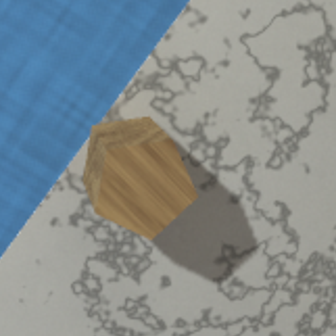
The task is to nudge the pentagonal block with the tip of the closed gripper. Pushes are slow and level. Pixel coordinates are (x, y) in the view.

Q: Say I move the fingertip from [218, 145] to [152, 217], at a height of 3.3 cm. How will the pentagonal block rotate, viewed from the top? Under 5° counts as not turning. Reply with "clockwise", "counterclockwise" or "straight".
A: clockwise
